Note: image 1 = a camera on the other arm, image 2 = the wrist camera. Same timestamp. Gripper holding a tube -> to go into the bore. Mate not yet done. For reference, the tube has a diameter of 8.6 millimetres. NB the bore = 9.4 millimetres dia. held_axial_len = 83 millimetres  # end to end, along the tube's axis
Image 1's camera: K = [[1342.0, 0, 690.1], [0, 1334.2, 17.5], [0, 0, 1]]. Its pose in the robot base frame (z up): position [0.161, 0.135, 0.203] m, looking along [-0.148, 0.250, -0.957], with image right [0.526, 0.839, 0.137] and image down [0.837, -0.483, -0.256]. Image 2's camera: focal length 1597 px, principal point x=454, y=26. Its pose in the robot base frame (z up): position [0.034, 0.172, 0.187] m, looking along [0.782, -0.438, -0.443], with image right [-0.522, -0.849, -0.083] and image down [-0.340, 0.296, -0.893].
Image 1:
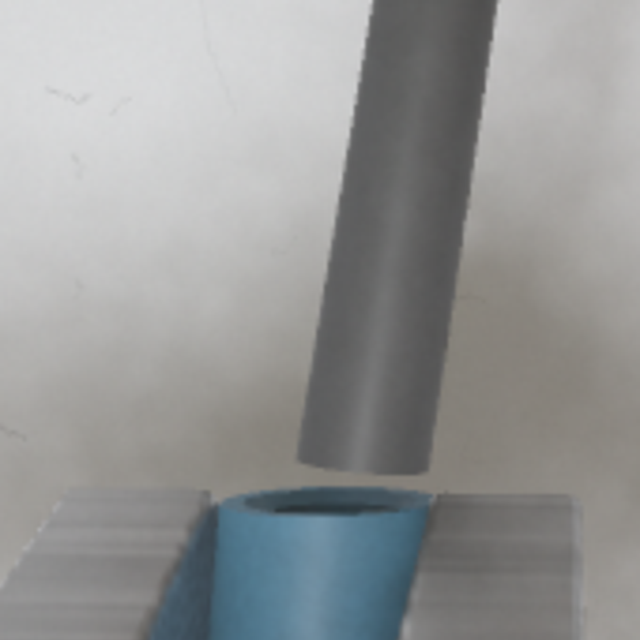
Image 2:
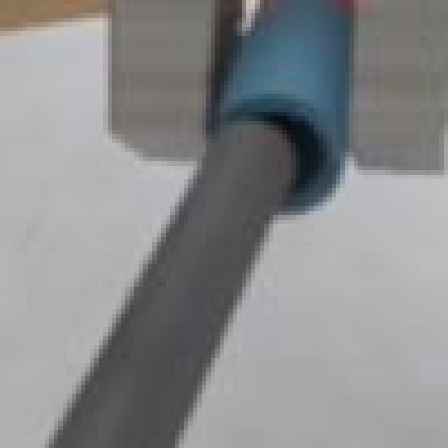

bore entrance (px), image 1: x=330, y=500
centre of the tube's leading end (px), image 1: x=362, y=464
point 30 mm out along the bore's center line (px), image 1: x=361, y=53
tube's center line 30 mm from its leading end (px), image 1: x=432, y=22
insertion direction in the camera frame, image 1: [-0.02, 0.98, -0.21]
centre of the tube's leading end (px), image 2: x=251, y=160
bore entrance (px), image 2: x=276, y=156
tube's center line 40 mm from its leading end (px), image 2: x=127, y=419
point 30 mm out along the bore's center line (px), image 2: x=230, y=331
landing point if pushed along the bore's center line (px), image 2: x=254, y=149
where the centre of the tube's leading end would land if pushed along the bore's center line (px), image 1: x=360, y=502

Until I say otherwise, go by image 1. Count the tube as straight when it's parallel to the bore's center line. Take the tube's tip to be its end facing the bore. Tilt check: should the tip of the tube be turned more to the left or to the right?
right

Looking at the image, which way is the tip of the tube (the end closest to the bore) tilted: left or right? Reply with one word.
left

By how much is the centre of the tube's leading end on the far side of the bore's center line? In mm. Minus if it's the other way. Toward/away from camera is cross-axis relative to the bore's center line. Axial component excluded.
-1.2

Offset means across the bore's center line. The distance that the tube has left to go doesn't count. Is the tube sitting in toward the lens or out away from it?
in

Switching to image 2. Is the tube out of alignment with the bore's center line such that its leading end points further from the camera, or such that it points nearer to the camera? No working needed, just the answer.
nearer

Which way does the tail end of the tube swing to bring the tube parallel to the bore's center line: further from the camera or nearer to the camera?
nearer

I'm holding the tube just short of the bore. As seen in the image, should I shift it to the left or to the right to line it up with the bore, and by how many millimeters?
To the right, 2.2 mm
